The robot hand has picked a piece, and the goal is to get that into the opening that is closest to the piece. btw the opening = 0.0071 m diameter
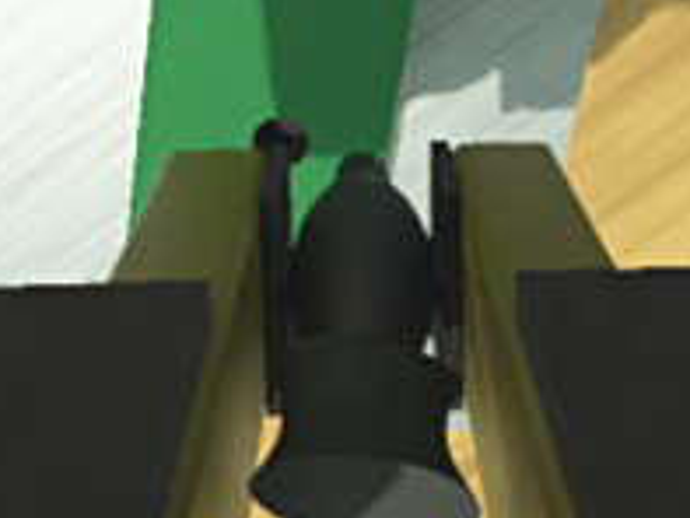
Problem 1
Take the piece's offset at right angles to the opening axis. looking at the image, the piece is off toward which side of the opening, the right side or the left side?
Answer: the right side
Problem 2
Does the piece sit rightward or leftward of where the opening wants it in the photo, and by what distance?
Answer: Rightward, 9.8 mm
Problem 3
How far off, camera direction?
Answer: 1.7 mm too close to the camera.
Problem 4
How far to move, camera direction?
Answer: 1.7 mm away from the camera.
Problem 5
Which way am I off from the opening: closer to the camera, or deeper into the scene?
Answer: Closer to the camera.
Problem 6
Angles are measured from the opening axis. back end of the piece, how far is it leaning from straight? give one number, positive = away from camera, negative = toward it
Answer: -7°
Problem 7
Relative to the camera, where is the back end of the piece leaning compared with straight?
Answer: Toward the camera
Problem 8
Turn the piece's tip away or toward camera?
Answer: toward
